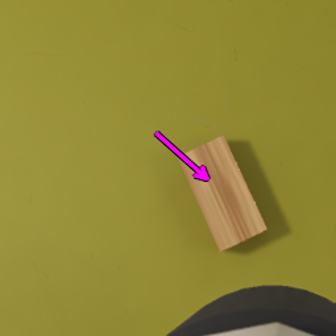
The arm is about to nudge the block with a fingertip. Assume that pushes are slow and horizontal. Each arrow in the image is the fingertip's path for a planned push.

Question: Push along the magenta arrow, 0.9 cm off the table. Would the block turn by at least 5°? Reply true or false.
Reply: false
